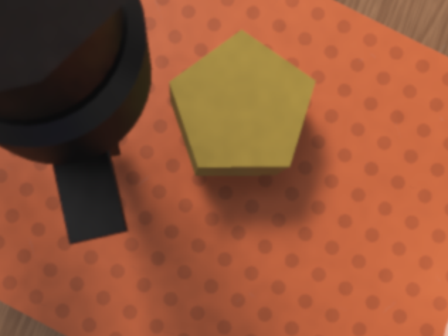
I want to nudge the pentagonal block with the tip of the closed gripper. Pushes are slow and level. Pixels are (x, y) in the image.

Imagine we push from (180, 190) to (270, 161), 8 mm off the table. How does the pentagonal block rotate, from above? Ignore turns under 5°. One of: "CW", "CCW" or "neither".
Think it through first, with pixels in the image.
In the image, it goes mostly right.
The center of mass is at (238, 113). Projected to the push's height, it's at (236, 117).
The push's line passes below the center of mass.
Pushing right, below the center of mass, turns it counterclockwise.
Answer: CCW
